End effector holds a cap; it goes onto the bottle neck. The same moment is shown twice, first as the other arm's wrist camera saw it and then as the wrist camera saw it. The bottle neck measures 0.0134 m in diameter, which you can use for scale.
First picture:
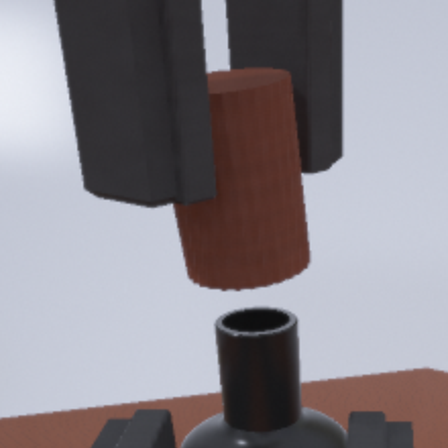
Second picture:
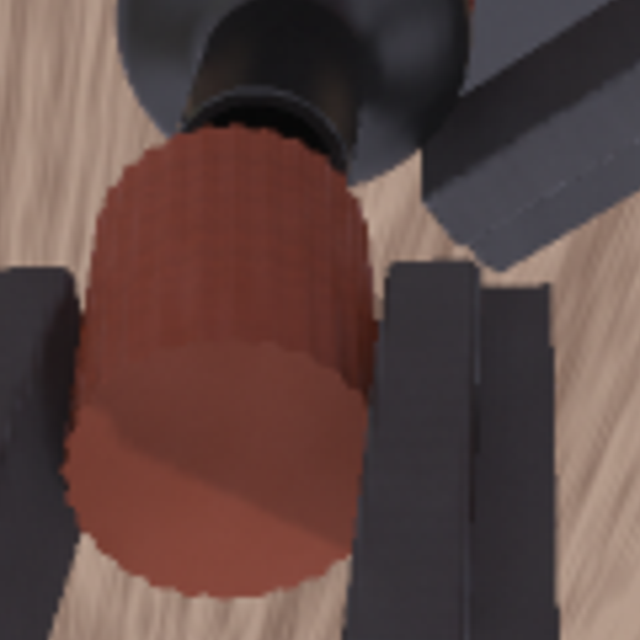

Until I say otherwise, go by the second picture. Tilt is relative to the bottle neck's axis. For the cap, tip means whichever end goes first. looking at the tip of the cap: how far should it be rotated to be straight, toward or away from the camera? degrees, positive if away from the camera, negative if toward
-1.9°
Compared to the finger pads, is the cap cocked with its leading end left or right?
left
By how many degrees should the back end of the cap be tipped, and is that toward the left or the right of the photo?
6.4°, toward the left.
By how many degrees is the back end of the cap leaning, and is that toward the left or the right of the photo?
6.4°, toward the right.
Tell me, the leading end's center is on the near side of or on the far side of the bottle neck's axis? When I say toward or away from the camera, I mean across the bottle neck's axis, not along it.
far side
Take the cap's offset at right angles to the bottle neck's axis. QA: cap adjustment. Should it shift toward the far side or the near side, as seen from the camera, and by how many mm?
Near side, 2 mm
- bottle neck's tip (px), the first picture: (256, 320)
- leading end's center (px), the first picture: (249, 265)
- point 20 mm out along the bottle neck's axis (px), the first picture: (246, 192)
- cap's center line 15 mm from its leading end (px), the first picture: (234, 168)
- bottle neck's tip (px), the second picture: (260, 170)
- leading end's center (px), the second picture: (232, 247)
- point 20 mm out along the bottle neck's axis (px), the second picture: (225, 315)
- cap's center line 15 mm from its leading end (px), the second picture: (230, 364)
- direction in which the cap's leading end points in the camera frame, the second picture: [-0.07, -0.54, 0.84]
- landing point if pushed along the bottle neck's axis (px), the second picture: (246, 191)
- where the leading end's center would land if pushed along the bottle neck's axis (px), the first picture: (253, 315)
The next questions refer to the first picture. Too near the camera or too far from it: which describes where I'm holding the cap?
Too far from it.
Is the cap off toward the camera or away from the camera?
away from the camera
